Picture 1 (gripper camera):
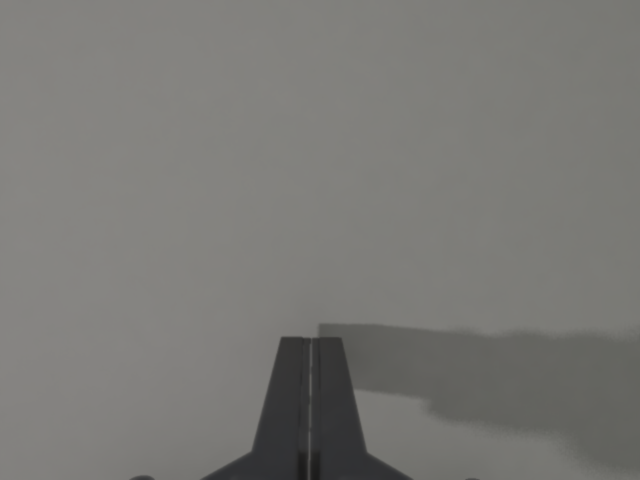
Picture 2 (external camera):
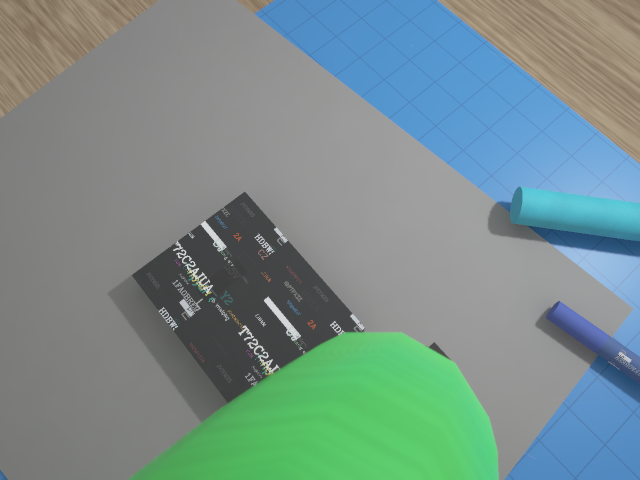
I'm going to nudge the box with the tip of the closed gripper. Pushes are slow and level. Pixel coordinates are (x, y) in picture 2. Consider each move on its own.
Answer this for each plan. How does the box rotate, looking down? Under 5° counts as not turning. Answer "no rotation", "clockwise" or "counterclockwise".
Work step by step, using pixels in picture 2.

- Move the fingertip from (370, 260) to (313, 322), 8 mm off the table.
Center of mass: (248, 304)
Looking along the push, its line passes 45 mm left of the center of mass.
Pushing on the left turns it clockwise.
Answer: clockwise

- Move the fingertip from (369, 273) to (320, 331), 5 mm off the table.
Center of mass: (248, 304)
Looking along the push, its line passes 54 mm left of the center of mass.
Pushing on the left turns it clockwise.
Answer: clockwise

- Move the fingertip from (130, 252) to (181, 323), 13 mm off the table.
Center of mass: (248, 304)
Looking along the push, its line passes 47 mm right of the center of mass.
Pushing on the right turns it counterclockwise.
Answer: counterclockwise
